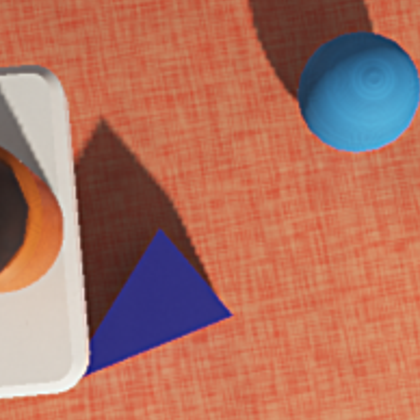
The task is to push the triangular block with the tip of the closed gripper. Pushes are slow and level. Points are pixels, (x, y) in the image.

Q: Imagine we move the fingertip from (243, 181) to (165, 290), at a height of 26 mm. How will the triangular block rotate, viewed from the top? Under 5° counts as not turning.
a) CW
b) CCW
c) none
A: c
